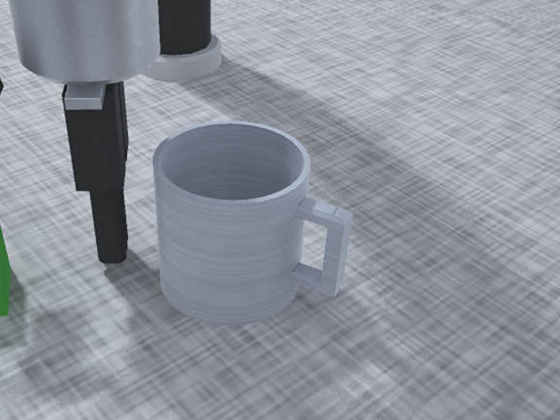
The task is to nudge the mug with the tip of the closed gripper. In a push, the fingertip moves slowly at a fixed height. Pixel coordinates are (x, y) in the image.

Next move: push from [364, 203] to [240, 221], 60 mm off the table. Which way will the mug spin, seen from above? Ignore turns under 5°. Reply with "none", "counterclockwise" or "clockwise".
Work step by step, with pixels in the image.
In the image, it goes mostly left.
The center of mass is at [239, 234]. Projected to the push's height, it's at [240, 199].
The push's line passes below the center of mass.
Pushing left, below the center of mass, turns it clockwise.
Answer: clockwise
